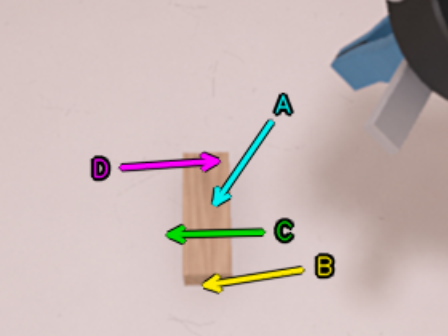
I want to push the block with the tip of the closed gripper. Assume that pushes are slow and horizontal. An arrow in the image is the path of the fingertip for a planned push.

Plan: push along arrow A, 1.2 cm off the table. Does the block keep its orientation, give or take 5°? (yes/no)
no
